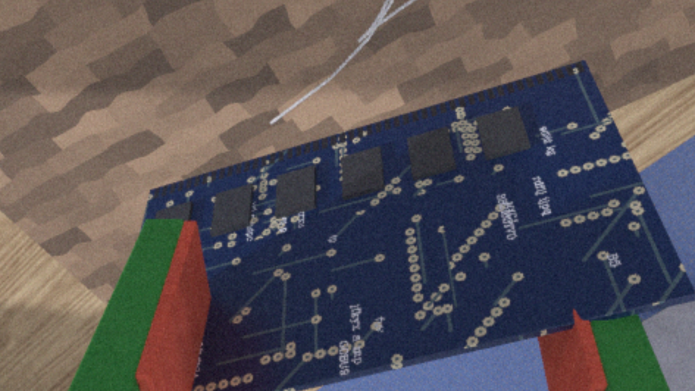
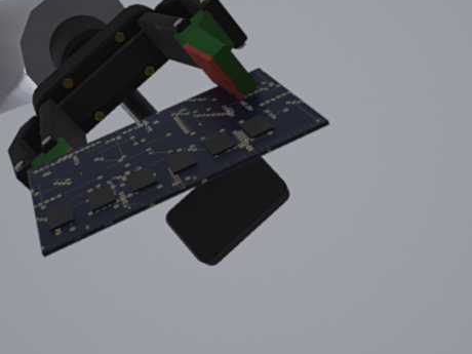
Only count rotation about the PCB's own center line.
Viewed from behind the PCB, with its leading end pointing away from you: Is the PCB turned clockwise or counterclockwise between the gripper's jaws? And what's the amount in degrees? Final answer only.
18° counterclockwise
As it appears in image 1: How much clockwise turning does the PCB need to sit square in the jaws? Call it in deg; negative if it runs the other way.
18
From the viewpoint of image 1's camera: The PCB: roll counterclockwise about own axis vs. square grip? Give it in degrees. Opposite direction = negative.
18
